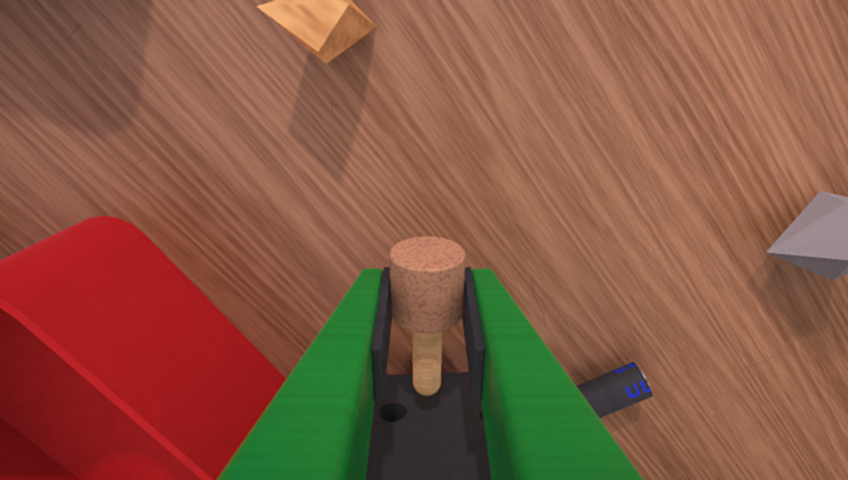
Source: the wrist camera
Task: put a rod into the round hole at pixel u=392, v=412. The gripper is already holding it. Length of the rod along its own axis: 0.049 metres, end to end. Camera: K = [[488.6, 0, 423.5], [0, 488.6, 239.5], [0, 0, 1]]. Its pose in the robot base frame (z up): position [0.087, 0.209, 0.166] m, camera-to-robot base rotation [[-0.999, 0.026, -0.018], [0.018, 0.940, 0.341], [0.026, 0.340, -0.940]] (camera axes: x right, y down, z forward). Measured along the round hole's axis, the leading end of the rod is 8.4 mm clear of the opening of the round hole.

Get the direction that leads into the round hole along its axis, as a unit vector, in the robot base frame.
[0.00, 1.00, 0.00]
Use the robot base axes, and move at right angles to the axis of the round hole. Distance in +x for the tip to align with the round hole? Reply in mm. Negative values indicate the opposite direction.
11.0
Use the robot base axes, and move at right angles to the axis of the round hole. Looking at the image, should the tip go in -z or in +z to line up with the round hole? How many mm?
1.2 mm -z
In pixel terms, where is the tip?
[426, 391]
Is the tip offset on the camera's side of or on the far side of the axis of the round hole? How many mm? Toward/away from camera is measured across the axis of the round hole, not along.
1.5 mm to the camera's side
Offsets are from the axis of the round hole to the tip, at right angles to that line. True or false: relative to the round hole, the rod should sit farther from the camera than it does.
True
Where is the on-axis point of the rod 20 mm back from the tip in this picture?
[427, 339]
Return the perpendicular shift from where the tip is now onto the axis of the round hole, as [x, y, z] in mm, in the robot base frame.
[11.0, 0.0, -1.2]
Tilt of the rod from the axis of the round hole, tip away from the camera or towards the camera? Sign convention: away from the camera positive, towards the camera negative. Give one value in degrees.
5
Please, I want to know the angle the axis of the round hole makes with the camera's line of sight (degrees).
51
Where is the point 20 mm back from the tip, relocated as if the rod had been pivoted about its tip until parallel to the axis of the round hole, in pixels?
[425, 335]
